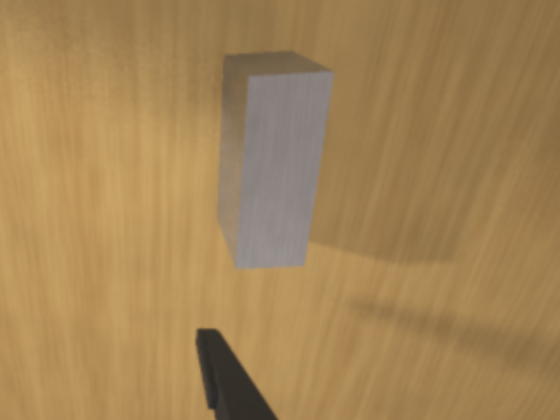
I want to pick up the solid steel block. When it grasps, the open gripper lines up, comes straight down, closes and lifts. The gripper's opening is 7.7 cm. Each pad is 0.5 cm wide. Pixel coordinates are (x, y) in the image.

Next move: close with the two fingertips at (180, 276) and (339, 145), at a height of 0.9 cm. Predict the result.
It slips out as the fingers close.
